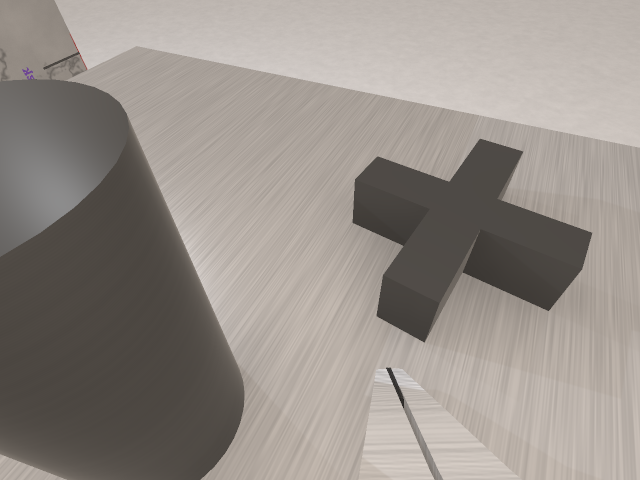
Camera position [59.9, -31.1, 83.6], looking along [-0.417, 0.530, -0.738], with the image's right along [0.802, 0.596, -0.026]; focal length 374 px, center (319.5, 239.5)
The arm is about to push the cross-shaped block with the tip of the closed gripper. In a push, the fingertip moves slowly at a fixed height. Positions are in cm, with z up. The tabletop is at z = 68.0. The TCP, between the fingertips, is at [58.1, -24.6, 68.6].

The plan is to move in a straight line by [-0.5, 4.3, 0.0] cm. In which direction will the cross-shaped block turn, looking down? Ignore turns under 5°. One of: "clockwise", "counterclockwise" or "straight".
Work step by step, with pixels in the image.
The push goes from [388, 374] to [424, 297].
In the image, it goes mostly up.
The center of mass is at [455, 227]. Projected to the push's height, it's at [451, 240].
The push's line passes through the center of mass.
Pushing up, through the center of mass, slides it with almost no turn.
Answer: straight
